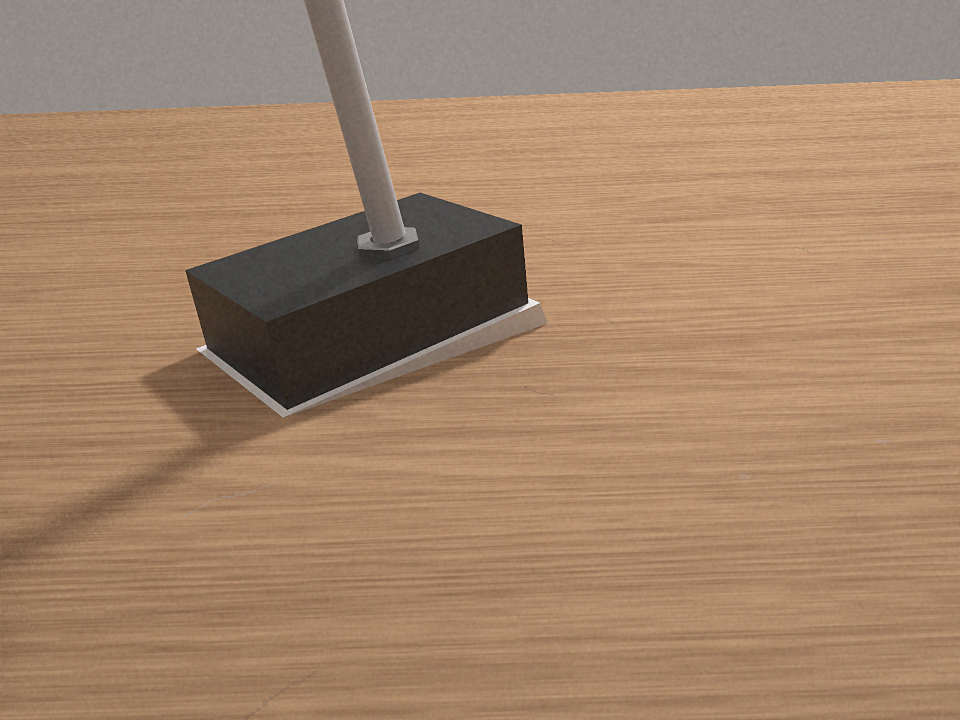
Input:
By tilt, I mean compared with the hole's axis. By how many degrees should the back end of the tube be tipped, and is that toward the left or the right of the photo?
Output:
6°, toward the right.
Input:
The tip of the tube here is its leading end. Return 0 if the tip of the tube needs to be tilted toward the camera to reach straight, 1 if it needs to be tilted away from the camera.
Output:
0
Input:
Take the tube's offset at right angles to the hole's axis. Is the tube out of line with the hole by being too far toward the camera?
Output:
Yes
